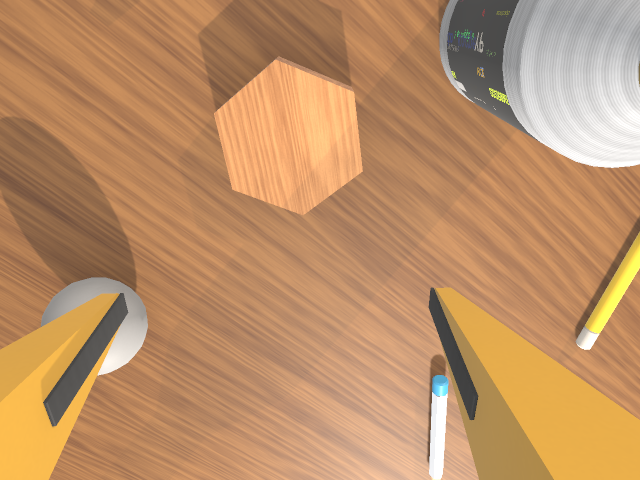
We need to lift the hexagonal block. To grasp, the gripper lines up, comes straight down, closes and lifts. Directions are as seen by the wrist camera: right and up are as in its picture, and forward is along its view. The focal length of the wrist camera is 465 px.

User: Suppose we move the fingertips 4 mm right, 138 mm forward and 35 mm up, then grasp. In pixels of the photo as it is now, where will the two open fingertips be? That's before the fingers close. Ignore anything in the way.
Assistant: (247, 197) and (374, 195)

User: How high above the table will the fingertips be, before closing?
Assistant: 10 mm

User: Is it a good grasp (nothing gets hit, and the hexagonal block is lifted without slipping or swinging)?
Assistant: No.
